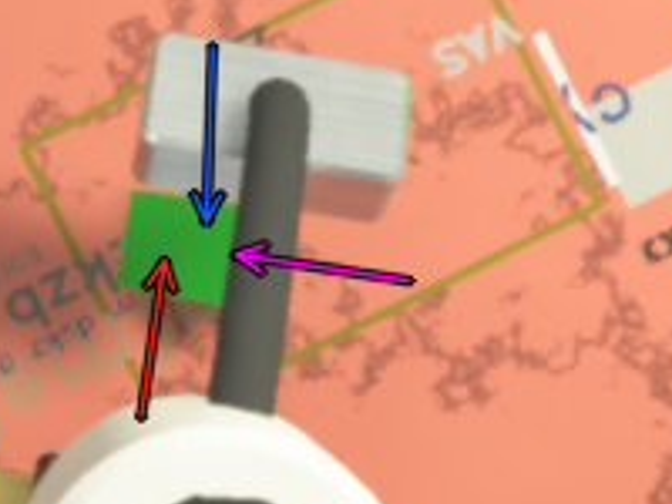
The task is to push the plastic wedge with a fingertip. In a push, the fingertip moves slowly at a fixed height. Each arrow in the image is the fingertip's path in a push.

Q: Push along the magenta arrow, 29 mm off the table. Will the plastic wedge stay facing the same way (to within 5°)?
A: Yes.
